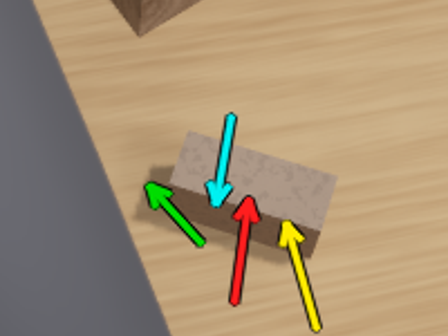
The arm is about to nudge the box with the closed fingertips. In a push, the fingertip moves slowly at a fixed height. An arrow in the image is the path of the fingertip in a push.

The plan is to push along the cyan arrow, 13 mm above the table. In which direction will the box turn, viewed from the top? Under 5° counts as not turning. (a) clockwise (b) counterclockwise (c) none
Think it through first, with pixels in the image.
The push goes from (231, 117) to (216, 203).
In the image, it goes mostly down.
The center of mass is at (250, 195). Projected to the push's height, it's at (249, 201).
The push's line passes left of the center of mass.
Pushing down, left of the center of mass, turns it counterclockwise.
Answer: b
